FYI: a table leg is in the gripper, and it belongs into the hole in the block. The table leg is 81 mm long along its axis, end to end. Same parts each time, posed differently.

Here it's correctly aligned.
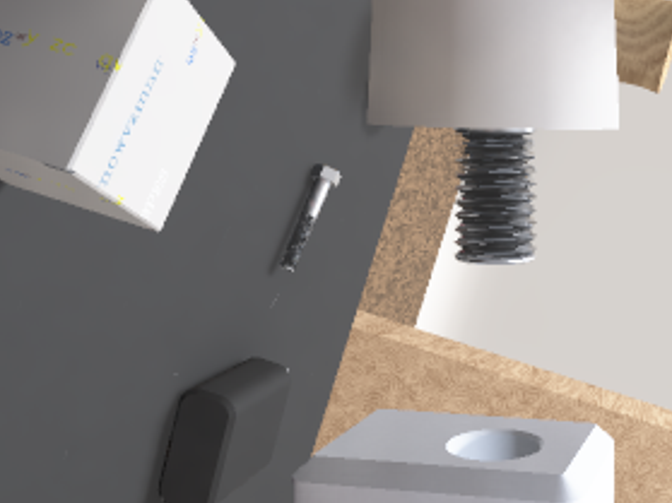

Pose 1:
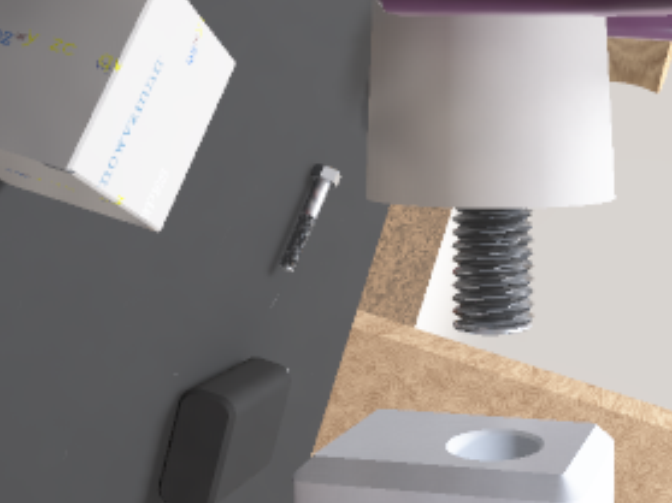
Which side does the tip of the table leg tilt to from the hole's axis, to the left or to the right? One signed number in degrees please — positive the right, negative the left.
0.3

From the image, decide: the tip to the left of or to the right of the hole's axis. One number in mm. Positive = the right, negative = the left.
0

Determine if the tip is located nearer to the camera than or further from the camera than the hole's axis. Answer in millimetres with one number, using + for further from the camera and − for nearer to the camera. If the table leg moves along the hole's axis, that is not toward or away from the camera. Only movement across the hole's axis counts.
0

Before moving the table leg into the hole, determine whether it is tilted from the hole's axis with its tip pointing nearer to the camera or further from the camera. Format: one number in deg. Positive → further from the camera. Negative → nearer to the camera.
-0.1

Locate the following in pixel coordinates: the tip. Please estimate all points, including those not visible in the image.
(493, 327)

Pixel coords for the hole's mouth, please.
(495, 444)

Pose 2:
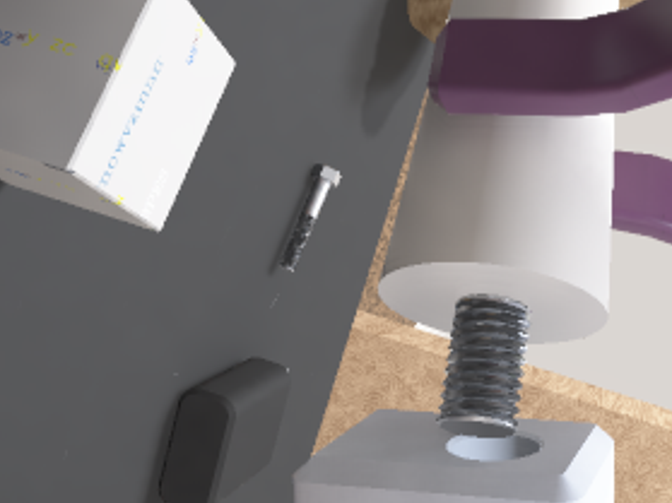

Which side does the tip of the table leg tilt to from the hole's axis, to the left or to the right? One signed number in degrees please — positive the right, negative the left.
-7.9

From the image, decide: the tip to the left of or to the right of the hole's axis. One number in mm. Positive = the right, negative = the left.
-2

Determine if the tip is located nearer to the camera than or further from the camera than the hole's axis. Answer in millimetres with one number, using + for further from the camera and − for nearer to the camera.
-2

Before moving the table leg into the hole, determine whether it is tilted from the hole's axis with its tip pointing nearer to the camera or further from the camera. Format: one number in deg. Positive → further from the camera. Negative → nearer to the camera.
-30.6

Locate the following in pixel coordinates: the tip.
(476, 429)

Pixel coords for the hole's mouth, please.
(495, 444)

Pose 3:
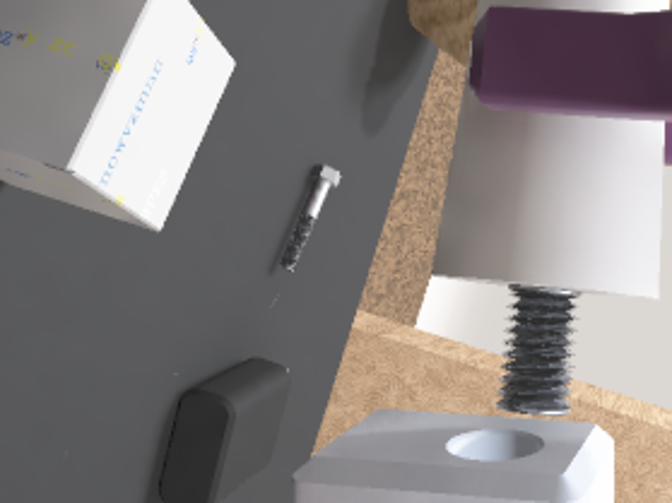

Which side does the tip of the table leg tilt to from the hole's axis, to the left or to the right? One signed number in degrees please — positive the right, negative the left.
-5.9

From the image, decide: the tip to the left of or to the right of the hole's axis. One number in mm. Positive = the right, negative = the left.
5

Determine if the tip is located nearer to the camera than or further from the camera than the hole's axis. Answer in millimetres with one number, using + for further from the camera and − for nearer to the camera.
5

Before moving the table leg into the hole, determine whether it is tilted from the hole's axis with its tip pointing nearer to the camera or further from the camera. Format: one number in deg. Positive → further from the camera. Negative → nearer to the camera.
-11.1

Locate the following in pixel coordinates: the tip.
(532, 411)

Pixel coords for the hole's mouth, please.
(495, 444)

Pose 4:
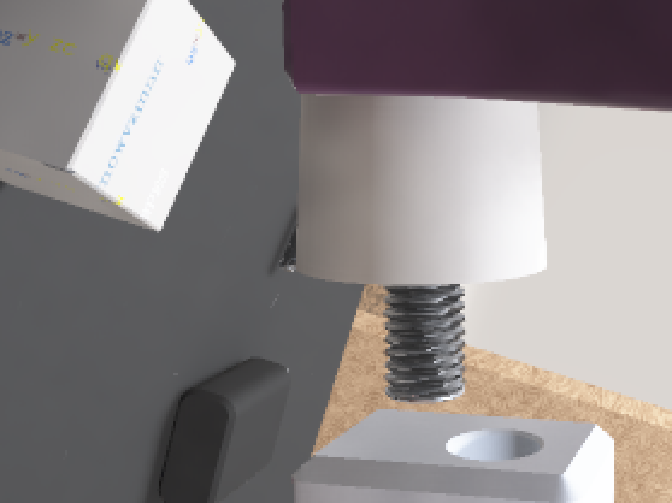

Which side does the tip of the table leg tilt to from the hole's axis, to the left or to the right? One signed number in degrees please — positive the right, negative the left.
0.0

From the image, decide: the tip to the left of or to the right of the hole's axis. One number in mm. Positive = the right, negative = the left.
-8

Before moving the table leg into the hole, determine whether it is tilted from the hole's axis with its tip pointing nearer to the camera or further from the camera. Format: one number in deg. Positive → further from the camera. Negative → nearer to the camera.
0.0

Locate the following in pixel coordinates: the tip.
(425, 392)

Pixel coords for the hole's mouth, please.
(495, 444)

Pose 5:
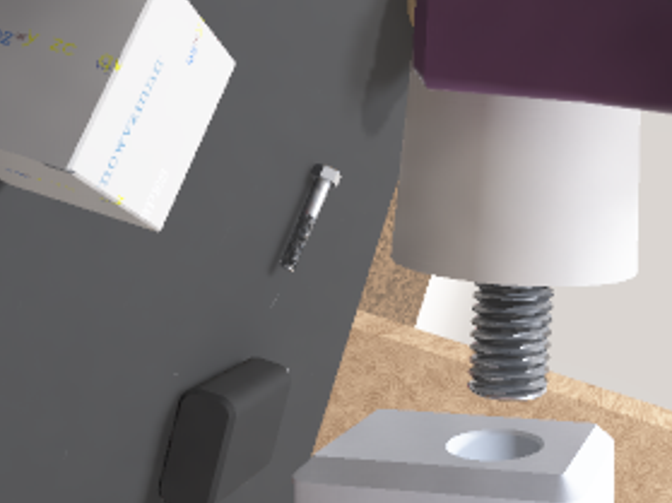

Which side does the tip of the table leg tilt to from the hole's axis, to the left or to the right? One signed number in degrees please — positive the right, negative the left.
-3.4

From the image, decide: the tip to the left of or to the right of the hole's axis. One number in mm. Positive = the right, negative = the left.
1

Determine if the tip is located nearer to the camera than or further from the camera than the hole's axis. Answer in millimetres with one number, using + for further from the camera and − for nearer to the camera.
0

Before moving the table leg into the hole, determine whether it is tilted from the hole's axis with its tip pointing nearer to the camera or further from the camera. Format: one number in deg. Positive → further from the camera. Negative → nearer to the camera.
1.2

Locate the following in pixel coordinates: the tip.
(507, 389)

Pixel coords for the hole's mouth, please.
(495, 444)

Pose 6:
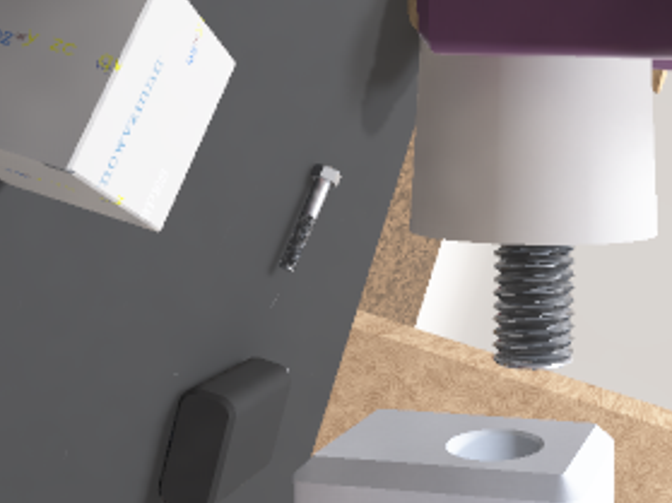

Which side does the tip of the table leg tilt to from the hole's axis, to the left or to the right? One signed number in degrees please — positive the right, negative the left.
-0.4

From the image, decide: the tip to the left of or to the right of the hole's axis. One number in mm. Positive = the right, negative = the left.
5

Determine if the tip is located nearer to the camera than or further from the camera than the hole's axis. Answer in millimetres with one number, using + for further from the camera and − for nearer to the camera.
-1

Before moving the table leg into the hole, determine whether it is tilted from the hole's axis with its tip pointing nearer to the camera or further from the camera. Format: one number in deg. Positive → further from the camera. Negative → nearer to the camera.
-1.1

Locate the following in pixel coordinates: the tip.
(533, 361)

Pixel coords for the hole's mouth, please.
(495, 444)

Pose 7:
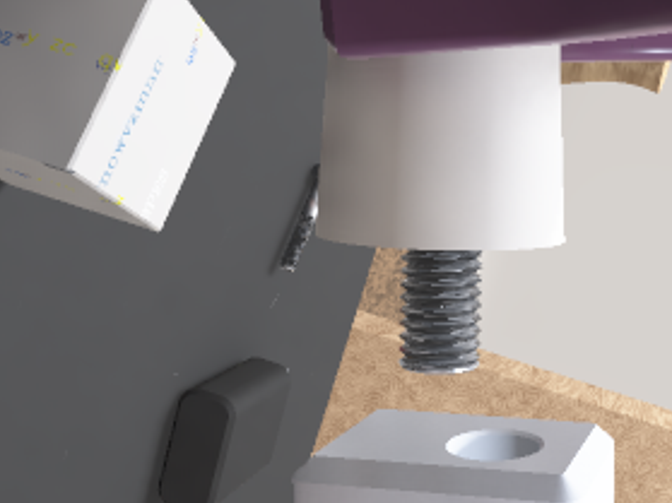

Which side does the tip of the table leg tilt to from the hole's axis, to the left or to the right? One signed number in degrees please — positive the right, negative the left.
-1.7

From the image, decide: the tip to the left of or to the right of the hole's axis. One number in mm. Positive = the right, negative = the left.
-7

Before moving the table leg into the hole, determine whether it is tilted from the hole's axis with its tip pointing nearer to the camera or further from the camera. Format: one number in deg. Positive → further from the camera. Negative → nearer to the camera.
-1.3

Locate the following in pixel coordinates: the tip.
(439, 365)

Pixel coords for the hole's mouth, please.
(495, 444)
